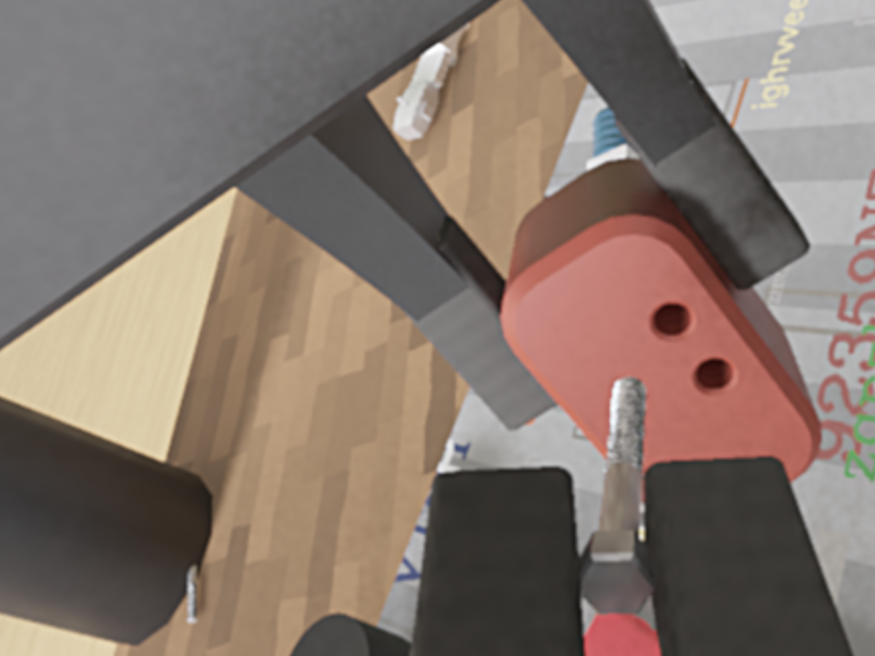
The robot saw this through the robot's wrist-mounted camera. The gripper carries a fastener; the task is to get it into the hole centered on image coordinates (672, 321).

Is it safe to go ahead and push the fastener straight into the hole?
Not yet. Tilt the fastener's rear end 4.1° right and 5.5° away from the camera, pivoting on its tip. Shift the fastener 4.9 mm right and 2.3 mm away from the camera. Then push it straight in.

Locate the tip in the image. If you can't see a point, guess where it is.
(630, 390)

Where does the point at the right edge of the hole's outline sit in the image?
(692, 319)

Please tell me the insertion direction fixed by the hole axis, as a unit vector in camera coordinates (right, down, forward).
[0.03, -0.35, 0.94]

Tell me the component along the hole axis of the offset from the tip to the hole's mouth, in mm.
15.5 mm

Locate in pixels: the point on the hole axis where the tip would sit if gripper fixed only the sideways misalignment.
(687, 406)

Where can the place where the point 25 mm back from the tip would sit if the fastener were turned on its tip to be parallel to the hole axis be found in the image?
(646, 604)

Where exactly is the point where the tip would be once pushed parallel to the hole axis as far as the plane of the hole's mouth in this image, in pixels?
(624, 307)
